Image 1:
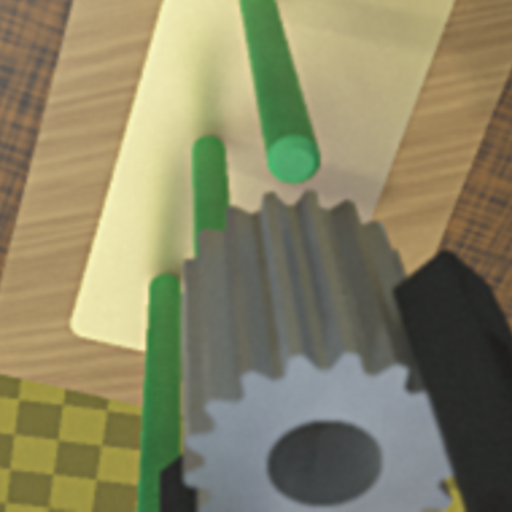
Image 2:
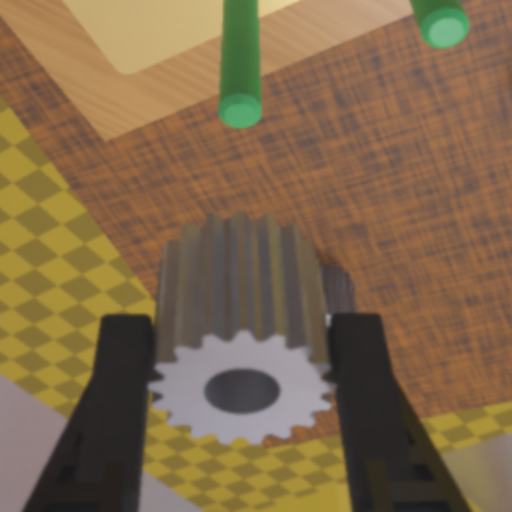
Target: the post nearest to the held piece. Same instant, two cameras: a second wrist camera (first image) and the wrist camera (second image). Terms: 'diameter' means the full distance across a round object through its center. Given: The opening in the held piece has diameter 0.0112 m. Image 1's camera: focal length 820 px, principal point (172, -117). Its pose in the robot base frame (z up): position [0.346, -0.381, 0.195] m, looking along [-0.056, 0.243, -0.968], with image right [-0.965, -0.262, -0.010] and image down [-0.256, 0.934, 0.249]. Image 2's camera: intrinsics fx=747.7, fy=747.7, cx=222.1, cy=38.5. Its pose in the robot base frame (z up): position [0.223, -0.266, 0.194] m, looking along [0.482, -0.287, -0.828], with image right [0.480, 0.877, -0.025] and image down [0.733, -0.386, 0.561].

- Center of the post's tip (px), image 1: (295, 164)
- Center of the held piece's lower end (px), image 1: (291, 283)
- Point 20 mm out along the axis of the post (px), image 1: (314, 249)
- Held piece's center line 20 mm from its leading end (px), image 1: (319, 436)
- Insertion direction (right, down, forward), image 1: [0.01, -0.25, 0.97]
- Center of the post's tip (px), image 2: (239, 115)
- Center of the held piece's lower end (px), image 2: (238, 267)
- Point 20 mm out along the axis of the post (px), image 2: (239, 188)
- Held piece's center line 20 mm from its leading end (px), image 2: (241, 374)
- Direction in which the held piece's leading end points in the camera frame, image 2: [0.00, -0.53, 0.85]
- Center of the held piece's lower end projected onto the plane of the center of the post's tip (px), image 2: (239, 140)
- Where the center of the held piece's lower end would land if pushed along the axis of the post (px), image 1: (265, 139)
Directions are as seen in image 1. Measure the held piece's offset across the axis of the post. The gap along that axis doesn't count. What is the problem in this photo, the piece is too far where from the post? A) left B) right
A
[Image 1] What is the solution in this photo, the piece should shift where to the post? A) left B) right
B
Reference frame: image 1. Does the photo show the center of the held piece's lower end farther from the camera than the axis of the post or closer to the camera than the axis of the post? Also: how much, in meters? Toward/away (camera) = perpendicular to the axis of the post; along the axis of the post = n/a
Closer, 0.0055 m
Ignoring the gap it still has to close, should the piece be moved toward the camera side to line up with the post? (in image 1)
No
